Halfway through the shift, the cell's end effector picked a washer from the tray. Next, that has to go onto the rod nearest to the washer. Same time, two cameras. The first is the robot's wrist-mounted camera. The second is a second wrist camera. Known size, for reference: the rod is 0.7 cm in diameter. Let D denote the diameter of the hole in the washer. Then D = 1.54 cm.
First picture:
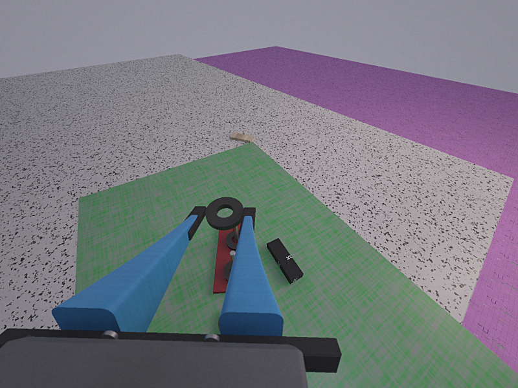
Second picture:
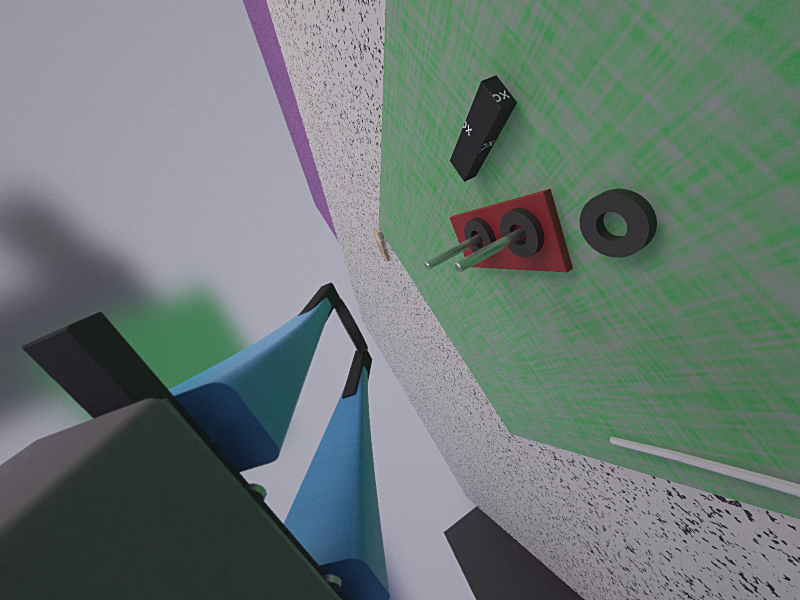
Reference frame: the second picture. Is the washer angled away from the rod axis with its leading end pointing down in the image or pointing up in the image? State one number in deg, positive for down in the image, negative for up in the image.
0
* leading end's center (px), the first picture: [225, 214]
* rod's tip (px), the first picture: [232, 252]
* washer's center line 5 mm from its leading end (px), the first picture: [224, 211]
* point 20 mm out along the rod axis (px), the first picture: [230, 244]
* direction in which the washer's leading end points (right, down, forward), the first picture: [0.00, 0.70, 0.72]
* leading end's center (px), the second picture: [354, 323]
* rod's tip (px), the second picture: [457, 268]
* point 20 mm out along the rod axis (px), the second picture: [431, 282]
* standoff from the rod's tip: 73.5 mm
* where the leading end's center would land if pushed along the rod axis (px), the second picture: [457, 267]
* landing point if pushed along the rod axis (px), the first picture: [233, 253]
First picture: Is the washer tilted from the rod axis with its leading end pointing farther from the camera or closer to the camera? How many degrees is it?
0 degrees
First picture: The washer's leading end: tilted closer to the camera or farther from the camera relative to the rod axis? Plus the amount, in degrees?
0 degrees
